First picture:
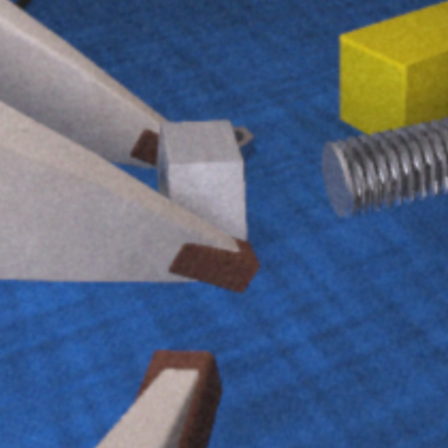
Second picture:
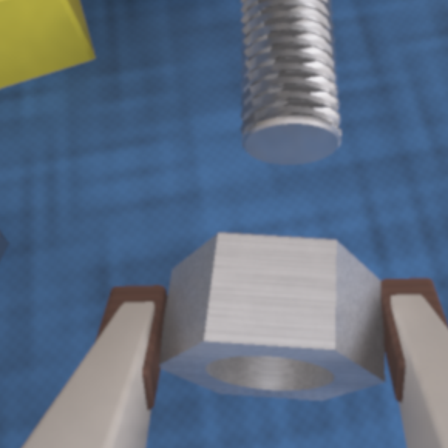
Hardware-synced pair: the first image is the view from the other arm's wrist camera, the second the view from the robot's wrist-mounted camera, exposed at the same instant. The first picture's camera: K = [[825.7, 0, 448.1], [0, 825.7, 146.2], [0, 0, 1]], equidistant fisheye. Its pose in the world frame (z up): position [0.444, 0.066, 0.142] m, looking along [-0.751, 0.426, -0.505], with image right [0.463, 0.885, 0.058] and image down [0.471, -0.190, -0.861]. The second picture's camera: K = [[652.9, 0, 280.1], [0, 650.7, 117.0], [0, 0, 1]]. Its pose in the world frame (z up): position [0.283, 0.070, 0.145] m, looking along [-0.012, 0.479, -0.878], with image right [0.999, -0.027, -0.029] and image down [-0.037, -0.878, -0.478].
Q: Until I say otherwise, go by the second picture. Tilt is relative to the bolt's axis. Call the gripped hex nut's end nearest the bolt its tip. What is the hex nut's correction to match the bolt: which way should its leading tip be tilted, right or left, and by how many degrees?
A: Left, 5 degrees
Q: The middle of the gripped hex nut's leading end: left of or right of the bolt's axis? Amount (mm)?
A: Left, 3.4 mm
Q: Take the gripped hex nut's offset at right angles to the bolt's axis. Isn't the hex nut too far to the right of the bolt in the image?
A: No
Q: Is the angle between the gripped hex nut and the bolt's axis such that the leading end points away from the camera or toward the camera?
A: Away
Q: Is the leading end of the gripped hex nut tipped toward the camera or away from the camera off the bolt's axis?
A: Away
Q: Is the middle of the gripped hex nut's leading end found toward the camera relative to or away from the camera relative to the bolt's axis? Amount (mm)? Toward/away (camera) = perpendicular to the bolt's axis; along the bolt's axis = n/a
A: Away, 0.9 mm
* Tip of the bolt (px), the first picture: (334, 180)
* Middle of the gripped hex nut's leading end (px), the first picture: (233, 197)
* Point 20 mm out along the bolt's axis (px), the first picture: (256, 197)
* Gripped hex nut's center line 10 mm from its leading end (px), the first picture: (193, 199)
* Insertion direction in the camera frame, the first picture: [0.88, -0.19, 0.43]
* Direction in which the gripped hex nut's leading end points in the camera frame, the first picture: [0.91, -0.04, 0.42]
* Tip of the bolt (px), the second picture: (291, 145)
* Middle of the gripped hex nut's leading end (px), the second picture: (276, 274)
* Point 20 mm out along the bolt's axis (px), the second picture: (295, 245)
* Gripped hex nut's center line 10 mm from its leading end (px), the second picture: (272, 331)
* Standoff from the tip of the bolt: 24.8 mm
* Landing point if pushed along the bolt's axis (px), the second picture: (273, 147)
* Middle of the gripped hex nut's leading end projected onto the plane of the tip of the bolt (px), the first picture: (329, 176)
